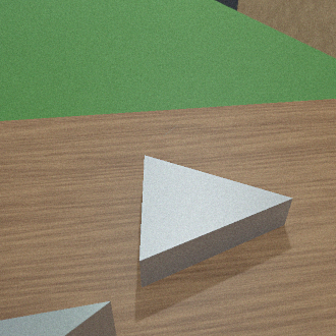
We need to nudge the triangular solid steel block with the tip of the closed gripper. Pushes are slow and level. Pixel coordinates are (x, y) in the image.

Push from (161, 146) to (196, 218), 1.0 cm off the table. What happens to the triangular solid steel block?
It slides, and turns counterclockwise by about 20° (seen from above).
